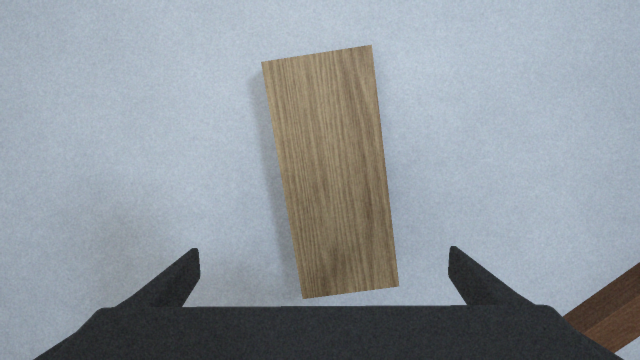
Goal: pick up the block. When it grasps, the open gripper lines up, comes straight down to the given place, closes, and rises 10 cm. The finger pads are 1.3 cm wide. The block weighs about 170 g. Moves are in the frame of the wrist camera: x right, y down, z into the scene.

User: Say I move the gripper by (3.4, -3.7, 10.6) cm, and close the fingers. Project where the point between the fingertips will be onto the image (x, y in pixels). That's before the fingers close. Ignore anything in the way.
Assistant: (374, 170)

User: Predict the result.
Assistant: A finger hits the block on the way in.

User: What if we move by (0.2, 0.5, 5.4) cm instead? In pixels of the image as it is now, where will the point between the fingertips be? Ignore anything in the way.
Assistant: (327, 250)
